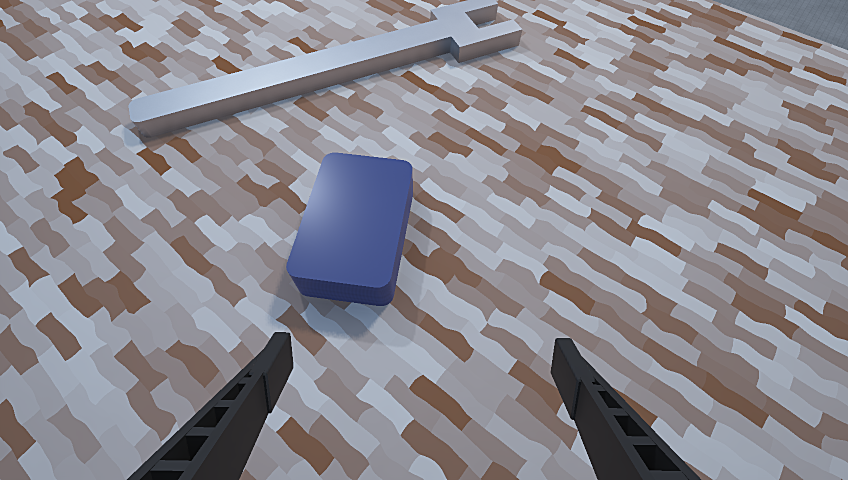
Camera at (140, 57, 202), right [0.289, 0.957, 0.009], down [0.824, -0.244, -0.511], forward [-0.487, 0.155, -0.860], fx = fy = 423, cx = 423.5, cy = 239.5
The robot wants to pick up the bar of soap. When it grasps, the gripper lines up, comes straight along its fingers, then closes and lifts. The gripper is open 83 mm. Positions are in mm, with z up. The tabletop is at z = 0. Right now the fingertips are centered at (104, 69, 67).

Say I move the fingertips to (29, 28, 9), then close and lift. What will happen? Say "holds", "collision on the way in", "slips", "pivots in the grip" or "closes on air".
collision on the way in
